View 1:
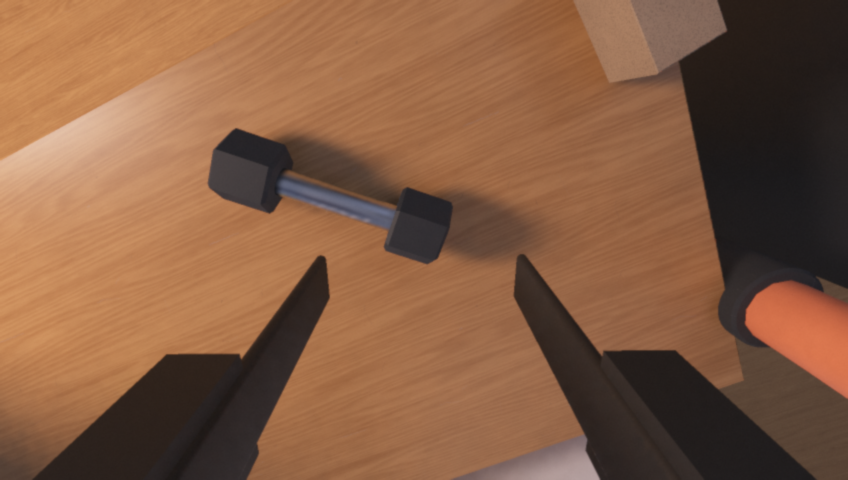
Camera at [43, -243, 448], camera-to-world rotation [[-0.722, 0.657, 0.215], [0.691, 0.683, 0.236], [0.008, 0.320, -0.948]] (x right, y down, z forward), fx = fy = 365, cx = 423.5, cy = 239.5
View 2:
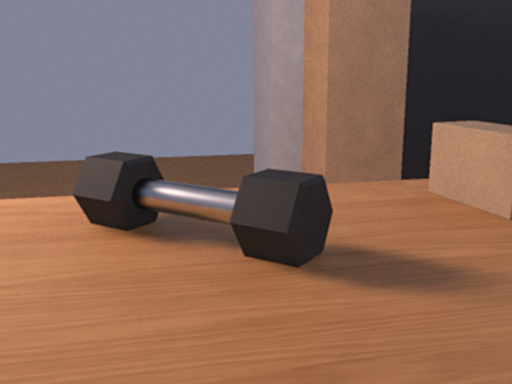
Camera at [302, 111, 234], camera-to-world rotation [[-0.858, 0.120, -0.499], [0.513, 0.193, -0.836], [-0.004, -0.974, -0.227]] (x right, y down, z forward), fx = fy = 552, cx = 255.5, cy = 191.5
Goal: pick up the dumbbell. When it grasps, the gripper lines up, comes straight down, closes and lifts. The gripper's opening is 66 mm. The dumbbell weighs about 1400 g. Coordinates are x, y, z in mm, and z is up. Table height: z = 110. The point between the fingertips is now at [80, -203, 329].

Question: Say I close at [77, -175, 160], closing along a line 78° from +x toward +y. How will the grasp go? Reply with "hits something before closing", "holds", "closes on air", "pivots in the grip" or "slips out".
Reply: slips out
